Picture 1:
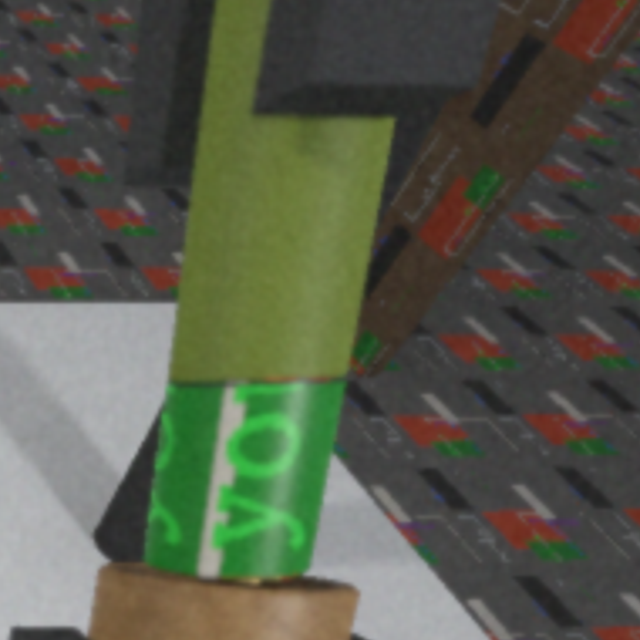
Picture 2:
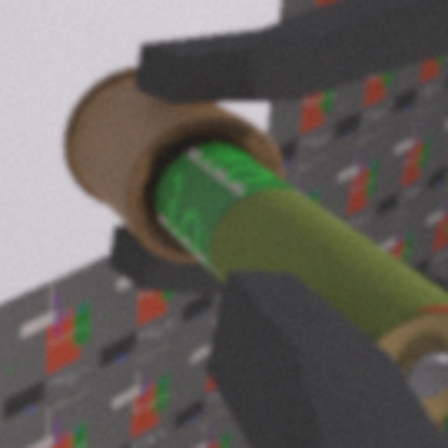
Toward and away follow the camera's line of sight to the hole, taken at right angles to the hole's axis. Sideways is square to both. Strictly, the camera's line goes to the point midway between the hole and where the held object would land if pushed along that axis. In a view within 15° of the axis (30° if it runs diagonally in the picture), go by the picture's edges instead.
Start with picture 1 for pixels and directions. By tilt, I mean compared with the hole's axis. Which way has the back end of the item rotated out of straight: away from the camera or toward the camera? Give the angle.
Toward the camera, 5.9°
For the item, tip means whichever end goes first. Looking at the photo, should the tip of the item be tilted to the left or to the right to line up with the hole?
To the left.
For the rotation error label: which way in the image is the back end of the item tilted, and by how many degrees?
Left, 1.7°
